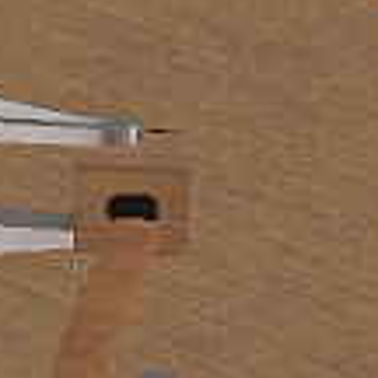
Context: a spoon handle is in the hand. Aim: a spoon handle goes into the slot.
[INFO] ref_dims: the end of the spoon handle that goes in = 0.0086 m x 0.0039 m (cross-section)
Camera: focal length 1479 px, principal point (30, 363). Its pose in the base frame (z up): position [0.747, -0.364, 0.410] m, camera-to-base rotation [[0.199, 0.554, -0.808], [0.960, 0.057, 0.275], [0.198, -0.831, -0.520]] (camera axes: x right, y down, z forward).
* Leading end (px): (139, 225)
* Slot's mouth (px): (132, 210)
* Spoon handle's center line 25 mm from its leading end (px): (123, 261)
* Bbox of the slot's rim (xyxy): [105, 194, 159, 225]
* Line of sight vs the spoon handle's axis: 15 degrees
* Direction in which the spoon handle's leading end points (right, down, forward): [0.17, -0.32, 0.93]
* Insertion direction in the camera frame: [0.03, -0.33, 0.95]

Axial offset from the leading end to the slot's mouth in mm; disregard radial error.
Hard to tell when looking along the axis: roughly 7 to 38 mm. A side view would settle it.
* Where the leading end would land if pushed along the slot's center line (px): (133, 189)

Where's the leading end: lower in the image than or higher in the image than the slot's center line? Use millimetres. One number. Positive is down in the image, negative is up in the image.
-4.1

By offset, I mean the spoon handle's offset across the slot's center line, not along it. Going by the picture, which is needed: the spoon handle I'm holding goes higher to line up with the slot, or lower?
lower

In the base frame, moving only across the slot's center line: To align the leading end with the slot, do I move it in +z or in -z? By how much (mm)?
3.9 mm -z

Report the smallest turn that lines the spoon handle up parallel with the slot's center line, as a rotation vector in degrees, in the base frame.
[-2, -1, 8]

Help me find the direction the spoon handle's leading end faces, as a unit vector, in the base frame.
[-0.90, 0.40, -0.18]
